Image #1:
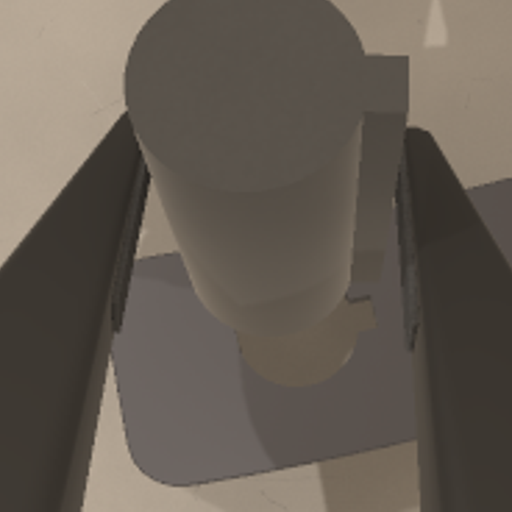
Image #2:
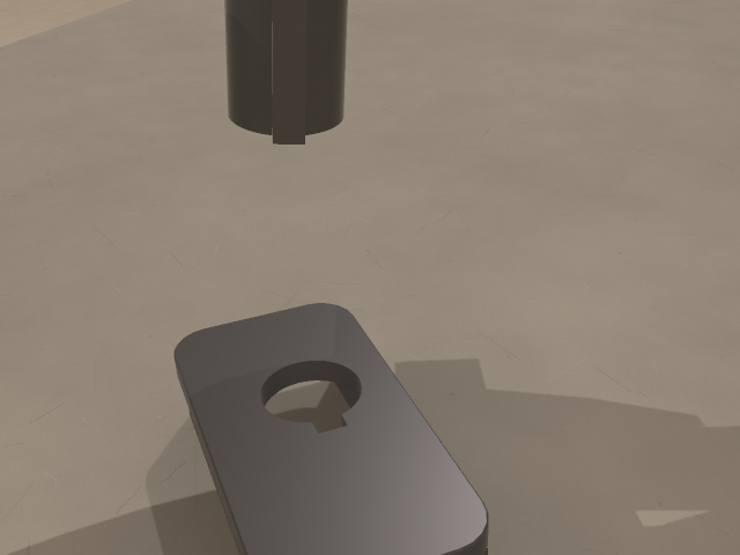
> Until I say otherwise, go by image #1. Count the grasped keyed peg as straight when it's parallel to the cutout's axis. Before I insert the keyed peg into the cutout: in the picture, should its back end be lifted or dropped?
Dropped
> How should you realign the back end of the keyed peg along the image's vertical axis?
Tilt it down
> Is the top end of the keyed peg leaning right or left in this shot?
Right.
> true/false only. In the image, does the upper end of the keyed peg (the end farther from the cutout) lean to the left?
false
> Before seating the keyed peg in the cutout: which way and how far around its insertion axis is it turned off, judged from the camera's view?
clockwise 15°
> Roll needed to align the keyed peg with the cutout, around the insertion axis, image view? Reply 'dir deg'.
ccw 15
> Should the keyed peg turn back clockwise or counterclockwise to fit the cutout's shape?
counterclockwise
